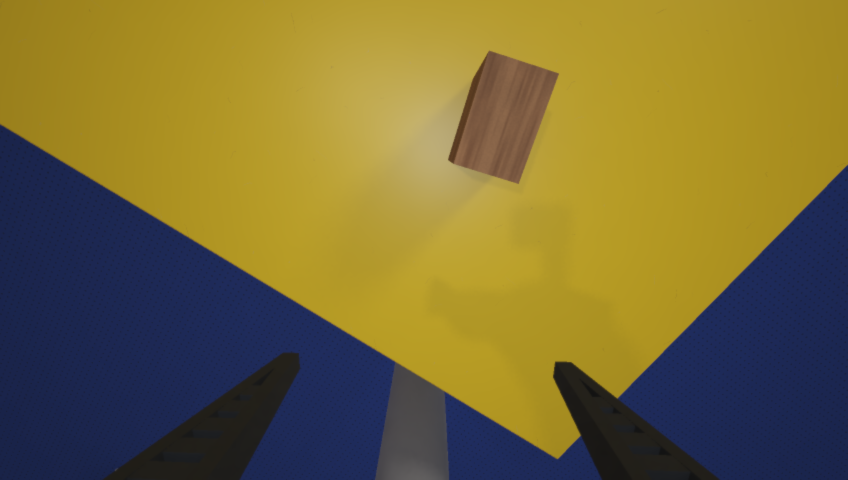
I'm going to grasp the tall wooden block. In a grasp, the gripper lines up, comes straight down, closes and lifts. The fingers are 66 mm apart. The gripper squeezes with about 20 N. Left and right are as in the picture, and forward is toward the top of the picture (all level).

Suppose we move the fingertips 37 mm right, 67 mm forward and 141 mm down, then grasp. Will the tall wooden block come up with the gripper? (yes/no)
yes
